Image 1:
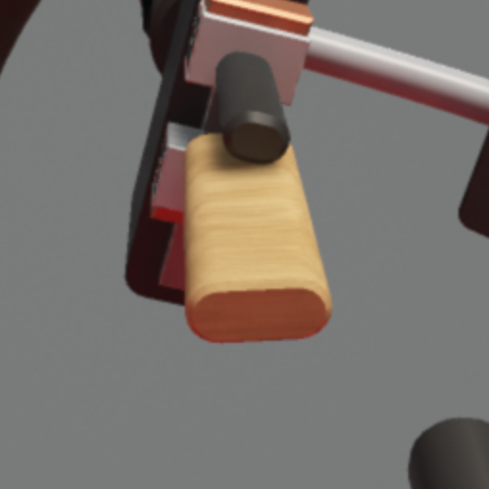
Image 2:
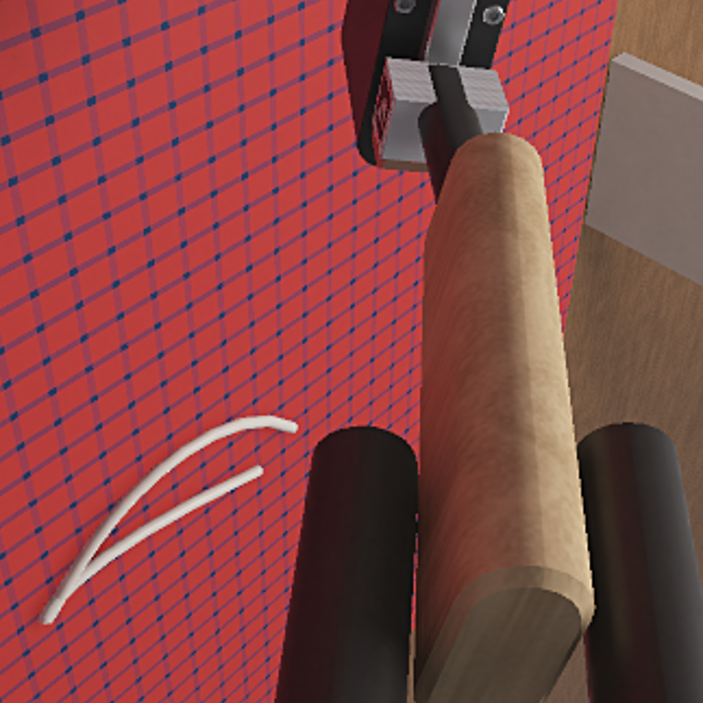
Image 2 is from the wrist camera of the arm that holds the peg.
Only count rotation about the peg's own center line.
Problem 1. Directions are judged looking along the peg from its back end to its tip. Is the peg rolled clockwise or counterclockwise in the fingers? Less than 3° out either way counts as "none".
clockwise
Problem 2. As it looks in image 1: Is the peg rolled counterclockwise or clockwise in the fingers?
counterclockwise
